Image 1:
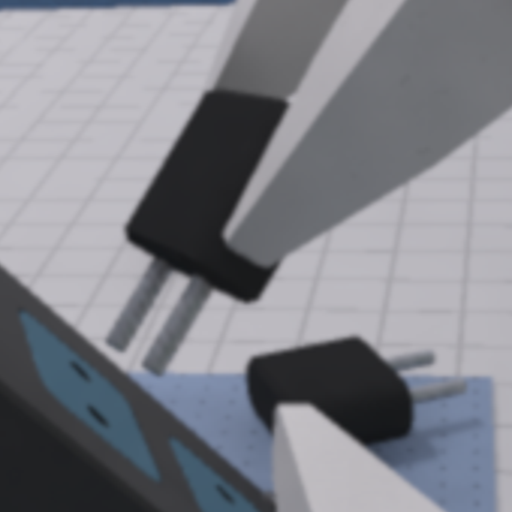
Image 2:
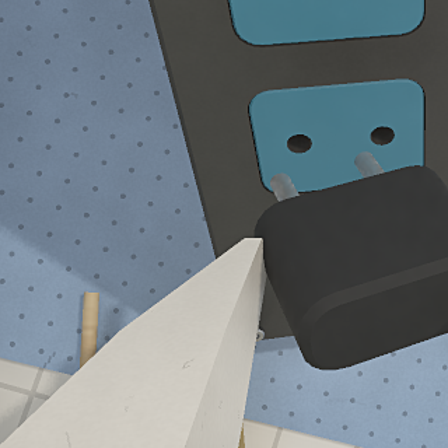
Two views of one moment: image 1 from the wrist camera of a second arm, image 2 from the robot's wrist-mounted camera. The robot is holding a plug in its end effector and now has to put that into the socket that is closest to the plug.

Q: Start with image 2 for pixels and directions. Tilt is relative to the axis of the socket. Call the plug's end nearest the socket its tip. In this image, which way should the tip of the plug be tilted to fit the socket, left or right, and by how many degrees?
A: Right, 14 degrees
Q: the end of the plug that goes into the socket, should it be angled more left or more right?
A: right
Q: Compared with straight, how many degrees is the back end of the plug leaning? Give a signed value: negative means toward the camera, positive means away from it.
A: -10°
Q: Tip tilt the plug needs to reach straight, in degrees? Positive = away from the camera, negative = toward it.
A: -10°
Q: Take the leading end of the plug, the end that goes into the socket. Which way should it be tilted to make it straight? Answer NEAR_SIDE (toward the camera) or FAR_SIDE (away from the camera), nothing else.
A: NEAR_SIDE
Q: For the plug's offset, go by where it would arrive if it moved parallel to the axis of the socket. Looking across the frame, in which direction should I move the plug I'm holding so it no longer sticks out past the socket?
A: To the right.
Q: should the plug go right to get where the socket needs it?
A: yes
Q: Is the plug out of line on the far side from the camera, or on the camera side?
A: On the camera side, 1.4 mm.
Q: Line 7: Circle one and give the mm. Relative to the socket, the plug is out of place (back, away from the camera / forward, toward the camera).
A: Forward, toward the camera, 1.4 mm
